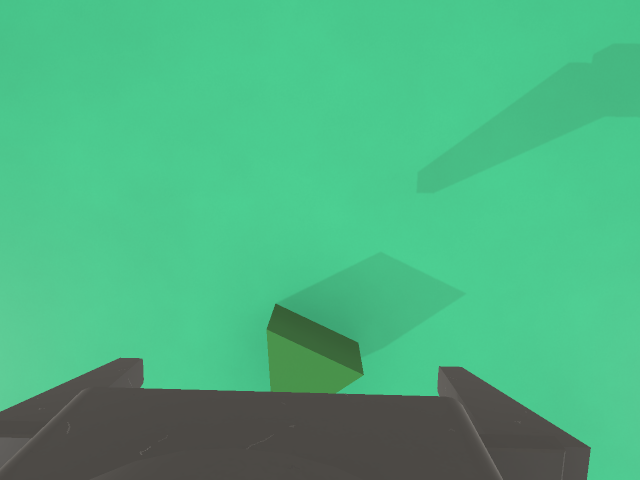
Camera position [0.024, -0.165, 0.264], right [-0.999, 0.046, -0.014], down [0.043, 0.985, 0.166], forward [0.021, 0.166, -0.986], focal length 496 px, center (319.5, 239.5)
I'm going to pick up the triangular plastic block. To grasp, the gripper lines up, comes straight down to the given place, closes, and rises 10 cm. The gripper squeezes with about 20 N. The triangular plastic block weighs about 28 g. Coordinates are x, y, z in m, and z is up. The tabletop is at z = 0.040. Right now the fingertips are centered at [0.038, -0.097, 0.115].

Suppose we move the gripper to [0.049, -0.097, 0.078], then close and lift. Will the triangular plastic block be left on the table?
Yes.
